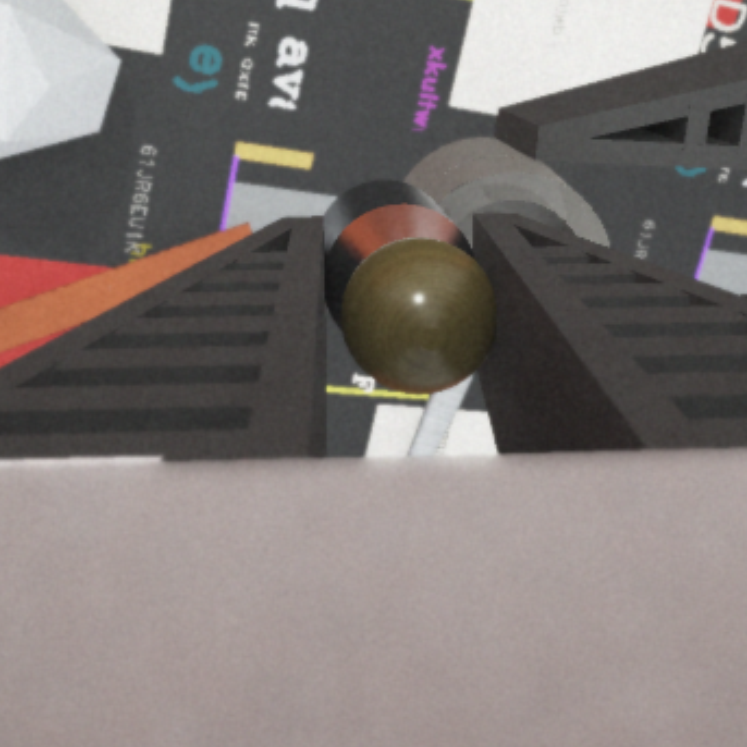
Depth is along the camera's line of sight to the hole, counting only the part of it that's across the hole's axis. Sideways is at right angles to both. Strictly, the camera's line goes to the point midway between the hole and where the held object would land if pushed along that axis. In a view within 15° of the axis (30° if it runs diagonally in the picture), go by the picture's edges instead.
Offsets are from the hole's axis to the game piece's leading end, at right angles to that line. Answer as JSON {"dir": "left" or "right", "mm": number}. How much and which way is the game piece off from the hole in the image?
{"dir": "left", "mm": 12}

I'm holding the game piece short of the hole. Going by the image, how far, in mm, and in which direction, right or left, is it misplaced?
12 mm, left

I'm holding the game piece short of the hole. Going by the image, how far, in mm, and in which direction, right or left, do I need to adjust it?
12 mm, right

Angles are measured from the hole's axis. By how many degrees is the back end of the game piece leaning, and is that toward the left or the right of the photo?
3.3°, toward the right.

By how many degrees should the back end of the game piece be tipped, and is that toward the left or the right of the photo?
3.3°, toward the left.

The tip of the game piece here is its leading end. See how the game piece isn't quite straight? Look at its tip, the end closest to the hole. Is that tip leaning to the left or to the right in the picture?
Left

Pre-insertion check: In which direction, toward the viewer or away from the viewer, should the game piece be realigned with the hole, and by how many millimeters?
Away from the viewer, 10 mm

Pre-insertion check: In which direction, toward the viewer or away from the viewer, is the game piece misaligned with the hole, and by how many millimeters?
Toward the viewer, 10 mm
